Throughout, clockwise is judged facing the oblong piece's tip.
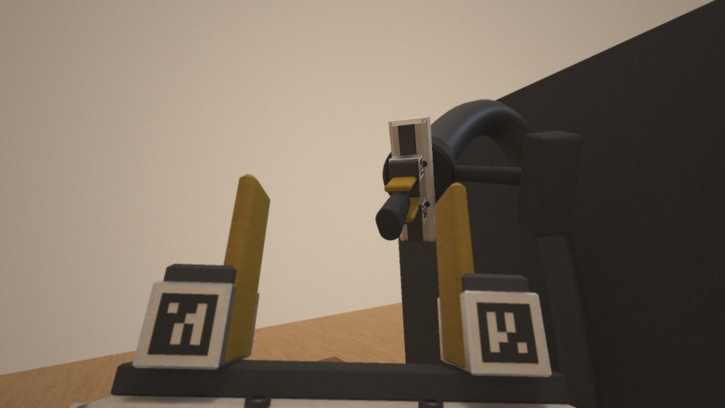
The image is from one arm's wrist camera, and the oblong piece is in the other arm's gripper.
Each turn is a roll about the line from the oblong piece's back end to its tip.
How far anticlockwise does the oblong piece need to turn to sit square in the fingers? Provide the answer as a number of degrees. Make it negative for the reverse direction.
-13
